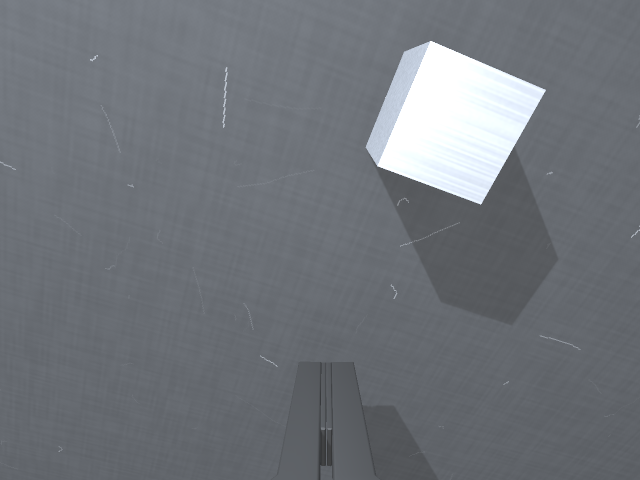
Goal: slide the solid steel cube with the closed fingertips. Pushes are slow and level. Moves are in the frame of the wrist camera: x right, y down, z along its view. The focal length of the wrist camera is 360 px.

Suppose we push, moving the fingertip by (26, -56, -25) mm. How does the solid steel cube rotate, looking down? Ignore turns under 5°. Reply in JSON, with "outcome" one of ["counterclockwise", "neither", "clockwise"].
{"outcome": "counterclockwise"}

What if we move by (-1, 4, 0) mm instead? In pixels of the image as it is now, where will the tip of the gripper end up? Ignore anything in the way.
(321, 393)
